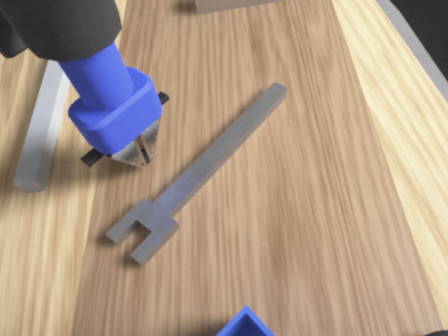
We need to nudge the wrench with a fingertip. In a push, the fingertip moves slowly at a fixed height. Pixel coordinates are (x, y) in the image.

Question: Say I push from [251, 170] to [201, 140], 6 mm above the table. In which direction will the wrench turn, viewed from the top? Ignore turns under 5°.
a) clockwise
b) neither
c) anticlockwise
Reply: c

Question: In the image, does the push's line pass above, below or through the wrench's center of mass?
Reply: Above it

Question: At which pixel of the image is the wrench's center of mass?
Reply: [206, 165]
